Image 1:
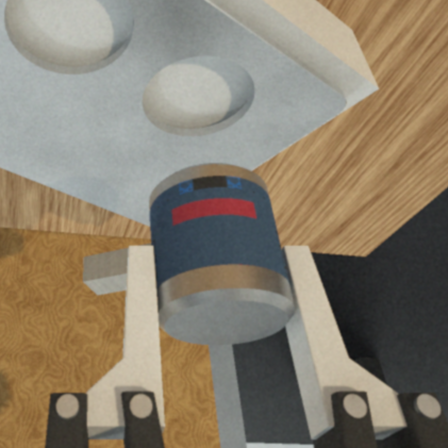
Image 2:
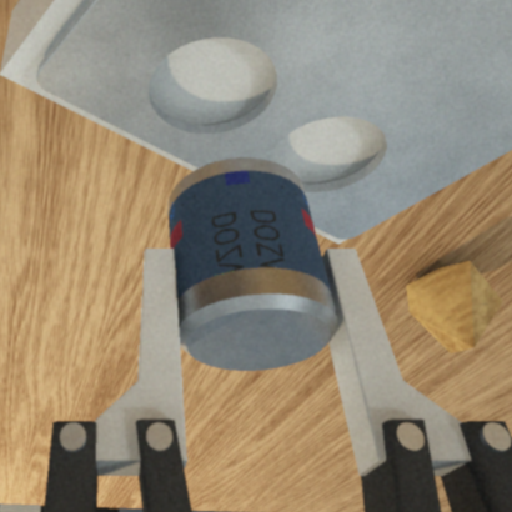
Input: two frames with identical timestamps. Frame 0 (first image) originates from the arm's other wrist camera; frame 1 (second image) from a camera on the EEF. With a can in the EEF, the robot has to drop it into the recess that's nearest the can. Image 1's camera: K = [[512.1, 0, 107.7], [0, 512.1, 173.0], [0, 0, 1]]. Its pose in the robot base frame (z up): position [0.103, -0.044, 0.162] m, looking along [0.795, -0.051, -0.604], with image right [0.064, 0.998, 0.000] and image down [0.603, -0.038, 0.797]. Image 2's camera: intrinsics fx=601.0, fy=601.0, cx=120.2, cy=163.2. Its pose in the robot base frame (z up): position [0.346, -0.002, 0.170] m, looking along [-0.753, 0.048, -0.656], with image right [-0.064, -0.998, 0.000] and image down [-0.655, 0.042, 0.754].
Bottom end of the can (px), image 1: (206, 194)
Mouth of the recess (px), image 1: (197, 99)
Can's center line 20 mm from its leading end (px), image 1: (215, 256)
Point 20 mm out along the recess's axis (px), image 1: (204, 145)
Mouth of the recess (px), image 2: (212, 89)
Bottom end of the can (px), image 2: (234, 196)
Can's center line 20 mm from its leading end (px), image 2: (245, 265)
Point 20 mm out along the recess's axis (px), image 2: (219, 139)
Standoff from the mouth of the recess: 39.1 mm
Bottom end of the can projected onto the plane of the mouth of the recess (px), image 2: (217, 91)
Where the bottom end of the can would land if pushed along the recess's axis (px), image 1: (193, 98)

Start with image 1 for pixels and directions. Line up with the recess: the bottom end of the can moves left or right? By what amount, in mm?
1.5 mm right

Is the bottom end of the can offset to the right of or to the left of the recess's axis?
Left

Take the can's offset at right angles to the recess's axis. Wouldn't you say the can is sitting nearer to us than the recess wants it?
Yes

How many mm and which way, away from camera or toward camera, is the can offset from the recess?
1.0 mm toward the camera.
